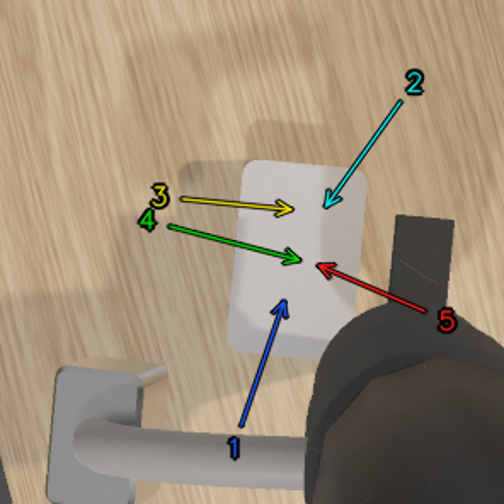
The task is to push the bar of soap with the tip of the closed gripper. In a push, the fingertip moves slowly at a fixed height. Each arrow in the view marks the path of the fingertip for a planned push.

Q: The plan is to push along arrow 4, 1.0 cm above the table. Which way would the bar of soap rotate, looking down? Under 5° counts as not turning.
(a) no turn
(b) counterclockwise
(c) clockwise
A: a
